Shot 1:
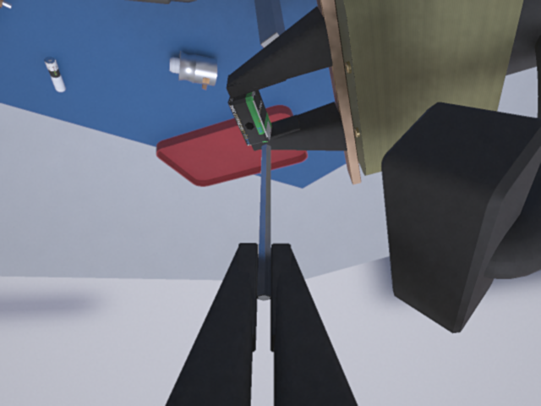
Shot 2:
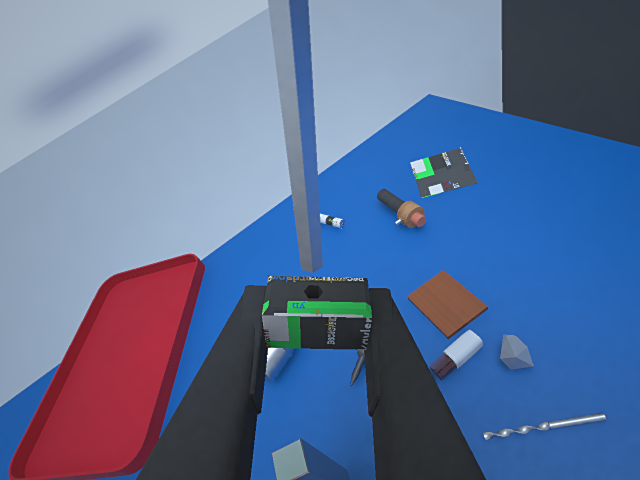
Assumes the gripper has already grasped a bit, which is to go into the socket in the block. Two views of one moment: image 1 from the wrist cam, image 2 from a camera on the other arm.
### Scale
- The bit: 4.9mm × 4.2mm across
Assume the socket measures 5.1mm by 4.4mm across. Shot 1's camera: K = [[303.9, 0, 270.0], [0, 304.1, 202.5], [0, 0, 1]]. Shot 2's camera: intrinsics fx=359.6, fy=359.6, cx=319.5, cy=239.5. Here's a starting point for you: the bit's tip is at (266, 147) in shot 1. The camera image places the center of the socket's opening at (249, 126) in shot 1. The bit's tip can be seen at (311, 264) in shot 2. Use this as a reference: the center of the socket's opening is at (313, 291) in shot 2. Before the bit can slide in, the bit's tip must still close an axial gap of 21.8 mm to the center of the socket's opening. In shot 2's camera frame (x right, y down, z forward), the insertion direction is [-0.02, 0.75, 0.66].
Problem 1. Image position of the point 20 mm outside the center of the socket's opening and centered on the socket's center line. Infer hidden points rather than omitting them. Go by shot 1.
(243, 149)

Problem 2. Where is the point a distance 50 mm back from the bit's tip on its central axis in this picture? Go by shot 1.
(264, 237)

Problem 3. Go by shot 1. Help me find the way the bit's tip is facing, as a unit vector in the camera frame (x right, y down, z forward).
[0.00, -0.76, 0.65]

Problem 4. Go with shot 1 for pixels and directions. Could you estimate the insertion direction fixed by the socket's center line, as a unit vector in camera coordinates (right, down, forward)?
[0.10, -0.74, 0.67]

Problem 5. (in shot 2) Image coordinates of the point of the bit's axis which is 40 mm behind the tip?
(291, 40)

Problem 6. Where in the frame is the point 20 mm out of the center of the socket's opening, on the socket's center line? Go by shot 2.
(314, 232)

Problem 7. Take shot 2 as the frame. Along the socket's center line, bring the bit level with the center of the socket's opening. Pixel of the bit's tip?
(311, 329)

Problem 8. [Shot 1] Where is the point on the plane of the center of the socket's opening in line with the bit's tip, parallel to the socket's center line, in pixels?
(270, 121)

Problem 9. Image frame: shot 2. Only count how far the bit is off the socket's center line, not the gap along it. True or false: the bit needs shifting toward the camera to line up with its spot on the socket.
False

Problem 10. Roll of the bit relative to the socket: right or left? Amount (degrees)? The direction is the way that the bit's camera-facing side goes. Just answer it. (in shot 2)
left, 22°

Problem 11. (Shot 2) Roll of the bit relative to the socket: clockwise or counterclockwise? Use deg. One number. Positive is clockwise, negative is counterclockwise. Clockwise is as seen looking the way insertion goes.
22

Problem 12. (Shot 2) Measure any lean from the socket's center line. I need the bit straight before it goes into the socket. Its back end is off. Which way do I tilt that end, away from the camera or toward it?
Away from the camera.

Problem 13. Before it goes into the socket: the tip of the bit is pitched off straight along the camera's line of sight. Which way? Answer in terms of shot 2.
Away from the lens

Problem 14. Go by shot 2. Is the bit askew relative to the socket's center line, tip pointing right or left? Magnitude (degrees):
right, 3°

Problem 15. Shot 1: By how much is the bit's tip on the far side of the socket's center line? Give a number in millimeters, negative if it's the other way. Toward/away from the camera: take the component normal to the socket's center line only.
-5.6

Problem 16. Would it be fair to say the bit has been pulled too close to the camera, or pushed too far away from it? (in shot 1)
pulled
